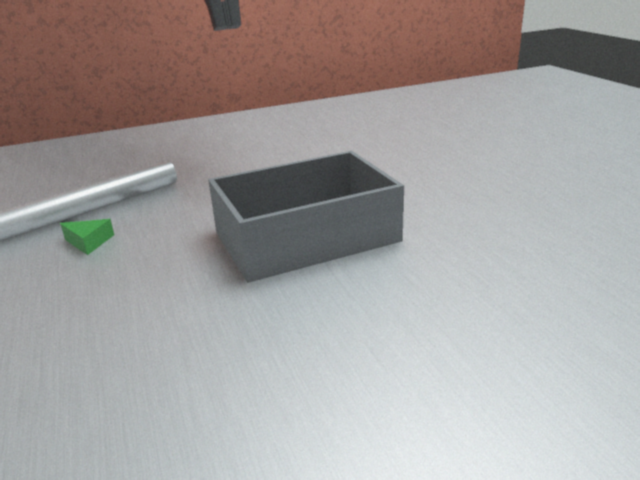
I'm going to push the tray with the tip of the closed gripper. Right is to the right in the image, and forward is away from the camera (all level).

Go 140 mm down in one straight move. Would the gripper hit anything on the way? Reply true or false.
false
